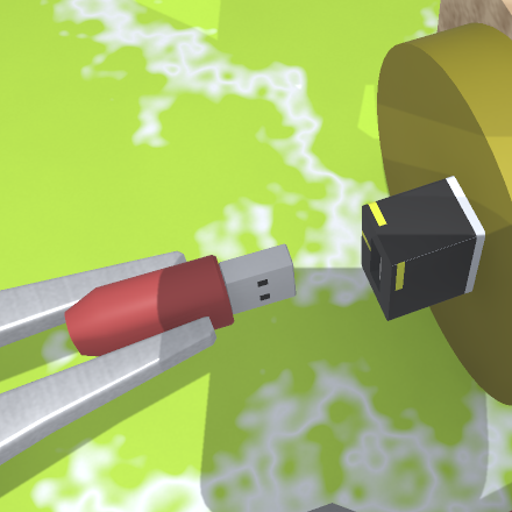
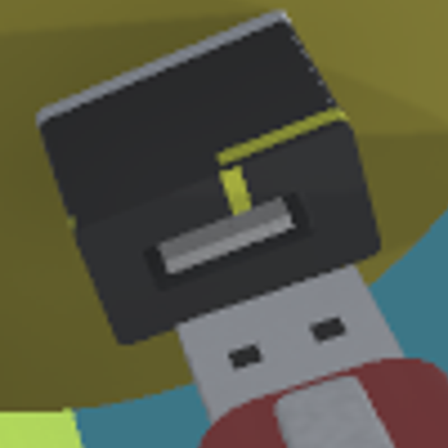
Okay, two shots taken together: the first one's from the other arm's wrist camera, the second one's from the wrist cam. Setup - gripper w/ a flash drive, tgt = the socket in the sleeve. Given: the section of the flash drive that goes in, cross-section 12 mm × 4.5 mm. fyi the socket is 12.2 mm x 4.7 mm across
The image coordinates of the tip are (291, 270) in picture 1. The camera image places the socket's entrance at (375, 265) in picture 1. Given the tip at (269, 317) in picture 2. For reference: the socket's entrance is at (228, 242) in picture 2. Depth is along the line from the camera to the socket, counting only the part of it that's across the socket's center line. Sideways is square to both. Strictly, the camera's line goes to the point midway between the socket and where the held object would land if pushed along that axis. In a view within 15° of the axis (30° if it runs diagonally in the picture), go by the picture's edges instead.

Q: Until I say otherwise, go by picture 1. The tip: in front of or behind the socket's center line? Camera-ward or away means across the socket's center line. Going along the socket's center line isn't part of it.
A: behind
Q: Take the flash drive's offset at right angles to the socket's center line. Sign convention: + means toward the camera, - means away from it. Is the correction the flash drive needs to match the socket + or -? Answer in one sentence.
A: The correction is +.
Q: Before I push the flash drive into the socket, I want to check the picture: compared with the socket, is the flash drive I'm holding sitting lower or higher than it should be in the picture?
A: higher
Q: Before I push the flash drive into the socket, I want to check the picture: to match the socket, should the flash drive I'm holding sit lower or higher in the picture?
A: lower
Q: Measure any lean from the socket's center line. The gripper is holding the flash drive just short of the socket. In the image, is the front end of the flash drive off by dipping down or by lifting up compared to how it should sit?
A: down
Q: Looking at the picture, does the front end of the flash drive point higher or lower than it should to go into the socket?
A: lower
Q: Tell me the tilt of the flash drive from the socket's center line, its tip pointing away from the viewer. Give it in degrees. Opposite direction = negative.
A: -1
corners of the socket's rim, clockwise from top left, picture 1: (371, 236), (381, 258), (379, 292), (369, 272)
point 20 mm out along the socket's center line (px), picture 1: (268, 302)
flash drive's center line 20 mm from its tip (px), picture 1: (180, 302)
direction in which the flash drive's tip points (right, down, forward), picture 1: [0.94, -0.28, 0.17]
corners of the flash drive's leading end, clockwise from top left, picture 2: (174, 323), (354, 261), (365, 310), (189, 369)
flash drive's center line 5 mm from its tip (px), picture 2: (290, 361)
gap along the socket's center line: 14.2 mm
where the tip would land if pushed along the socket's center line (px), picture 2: (216, 199)
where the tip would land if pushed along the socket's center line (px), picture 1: (366, 245)
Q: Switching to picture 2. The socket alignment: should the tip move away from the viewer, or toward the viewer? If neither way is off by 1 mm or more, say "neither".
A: away
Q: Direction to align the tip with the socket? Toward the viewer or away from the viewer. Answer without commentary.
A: away
